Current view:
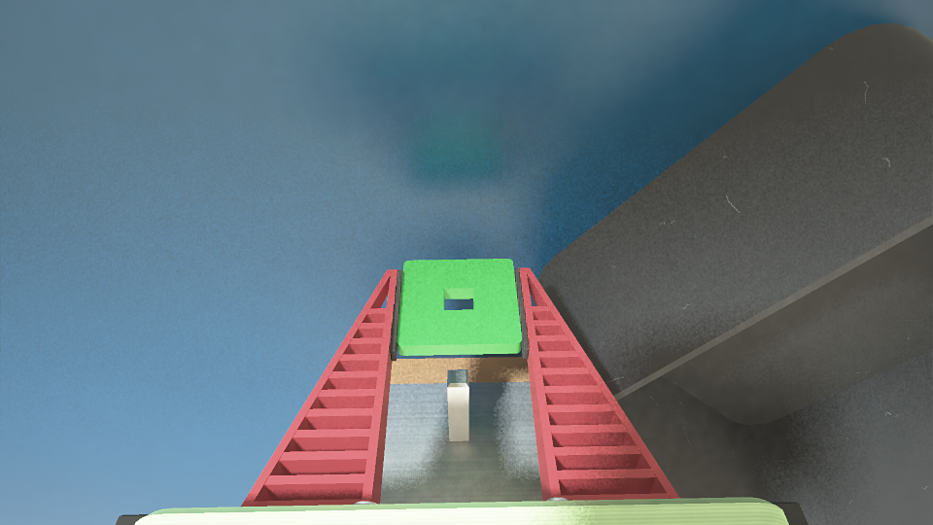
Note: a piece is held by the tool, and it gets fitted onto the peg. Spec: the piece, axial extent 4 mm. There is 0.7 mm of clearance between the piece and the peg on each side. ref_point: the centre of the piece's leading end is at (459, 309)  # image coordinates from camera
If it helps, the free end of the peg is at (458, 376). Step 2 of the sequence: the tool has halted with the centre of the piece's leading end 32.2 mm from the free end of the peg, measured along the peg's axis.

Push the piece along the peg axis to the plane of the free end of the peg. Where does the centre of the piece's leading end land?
(460, 376)
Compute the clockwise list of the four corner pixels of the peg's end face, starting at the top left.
(450, 370), (465, 370), (465, 383), (450, 383)
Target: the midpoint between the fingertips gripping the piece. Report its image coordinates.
(458, 274)
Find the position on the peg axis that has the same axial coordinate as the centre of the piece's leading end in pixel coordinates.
(456, 309)
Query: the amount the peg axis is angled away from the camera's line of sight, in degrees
36°
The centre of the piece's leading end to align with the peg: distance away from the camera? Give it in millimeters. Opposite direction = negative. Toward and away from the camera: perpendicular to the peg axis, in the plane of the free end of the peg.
0.0
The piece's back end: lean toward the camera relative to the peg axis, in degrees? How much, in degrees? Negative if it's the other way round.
0
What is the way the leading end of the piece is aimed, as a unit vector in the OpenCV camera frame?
[0.01, 0.73, 0.68]
